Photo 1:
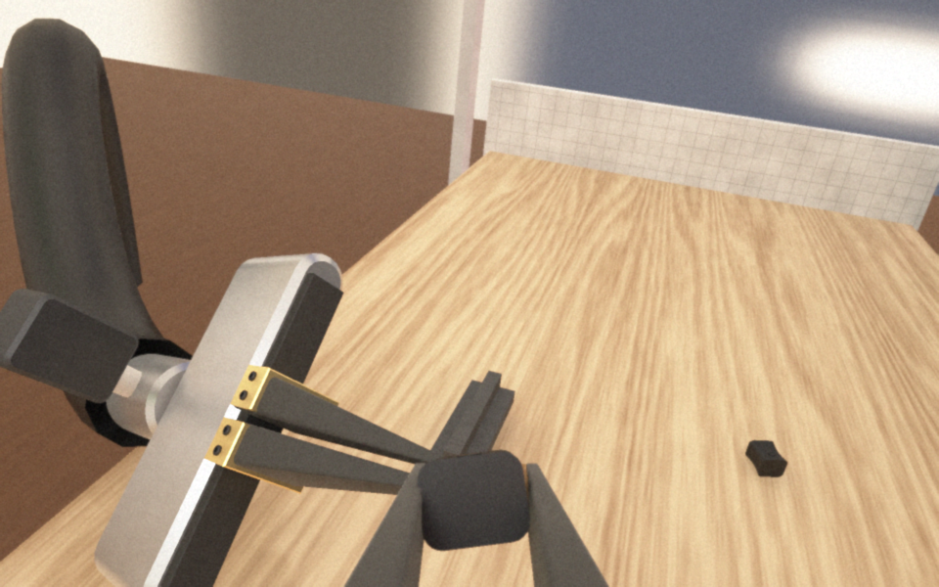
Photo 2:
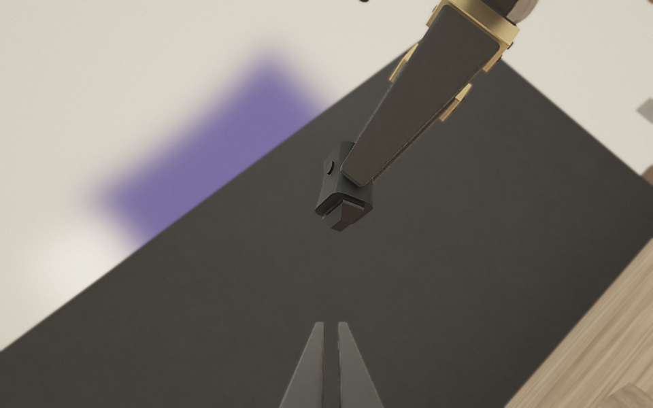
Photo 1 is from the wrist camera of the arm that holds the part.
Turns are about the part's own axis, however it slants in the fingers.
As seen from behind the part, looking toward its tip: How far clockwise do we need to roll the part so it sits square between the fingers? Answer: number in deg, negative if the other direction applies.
7
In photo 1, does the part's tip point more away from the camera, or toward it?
away
